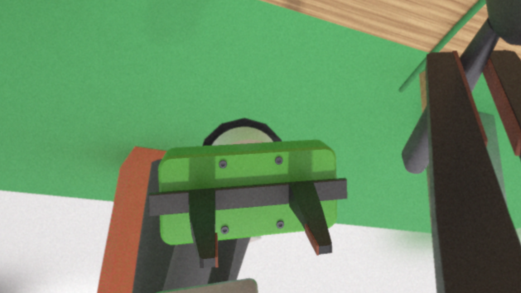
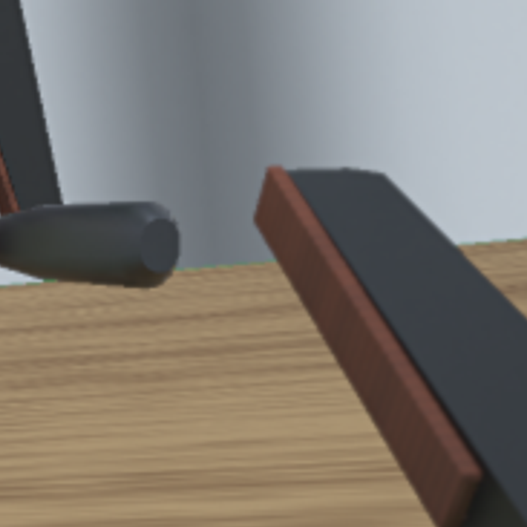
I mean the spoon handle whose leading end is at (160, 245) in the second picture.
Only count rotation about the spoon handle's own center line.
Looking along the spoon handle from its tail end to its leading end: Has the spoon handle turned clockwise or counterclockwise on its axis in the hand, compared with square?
Counterclockwise
